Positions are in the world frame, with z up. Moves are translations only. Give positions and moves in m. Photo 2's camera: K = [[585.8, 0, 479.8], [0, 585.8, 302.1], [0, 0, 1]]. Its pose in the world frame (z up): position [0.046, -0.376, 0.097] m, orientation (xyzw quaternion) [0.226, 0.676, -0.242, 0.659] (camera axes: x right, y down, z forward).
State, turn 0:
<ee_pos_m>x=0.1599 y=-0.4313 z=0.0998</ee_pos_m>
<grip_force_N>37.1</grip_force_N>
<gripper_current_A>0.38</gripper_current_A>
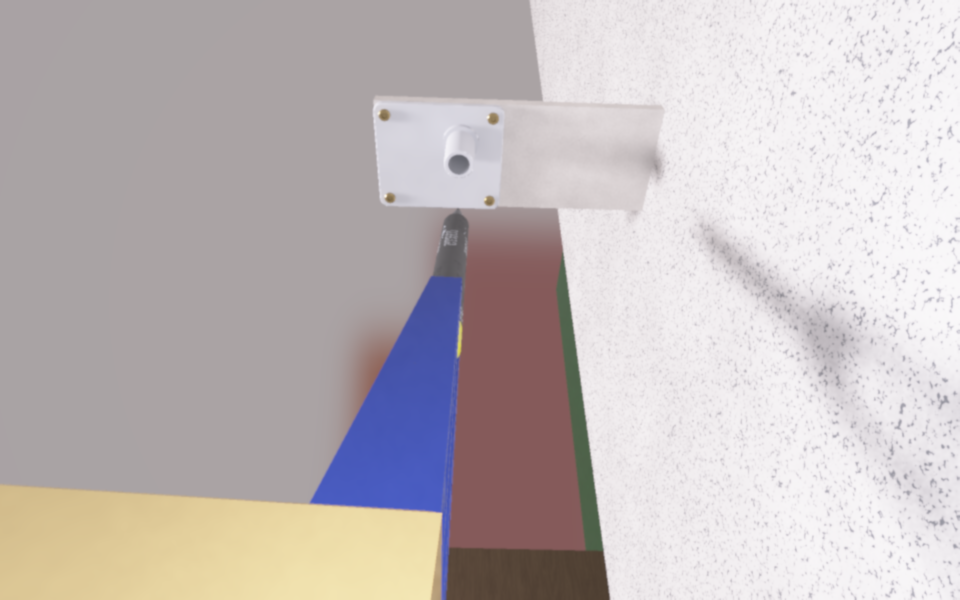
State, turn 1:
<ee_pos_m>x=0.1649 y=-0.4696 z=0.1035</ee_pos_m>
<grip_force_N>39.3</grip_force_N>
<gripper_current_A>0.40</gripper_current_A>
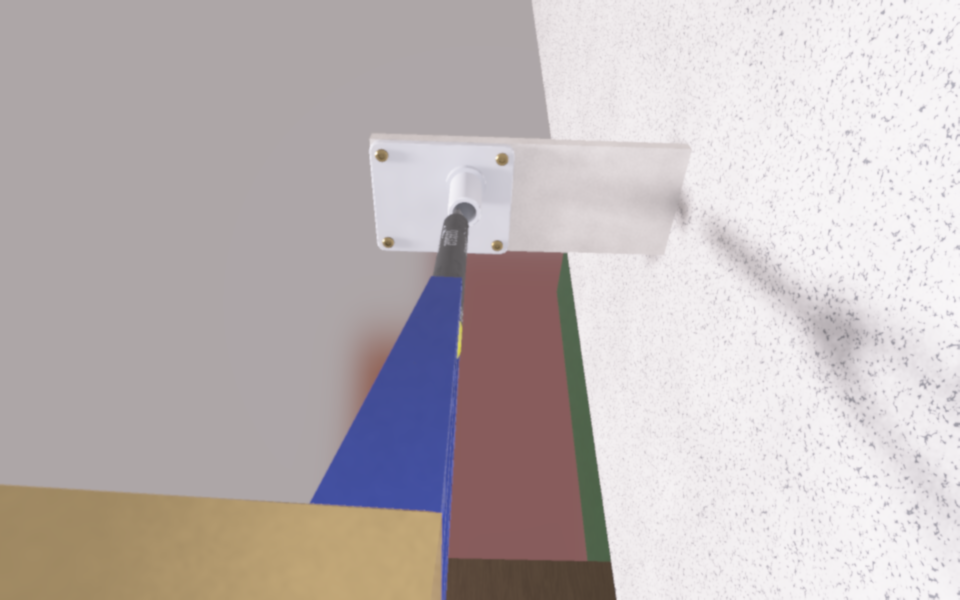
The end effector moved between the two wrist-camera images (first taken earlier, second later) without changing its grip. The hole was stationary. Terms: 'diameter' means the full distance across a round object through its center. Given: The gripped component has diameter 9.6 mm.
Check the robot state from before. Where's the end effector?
x=0.1649 y=-0.4696 z=0.1035
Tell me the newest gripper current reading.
0.40 A
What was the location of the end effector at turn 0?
x=0.1599 y=-0.4313 z=0.0998
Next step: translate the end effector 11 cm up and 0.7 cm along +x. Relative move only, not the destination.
x=0.0070 y=0.0000 z=0.1100
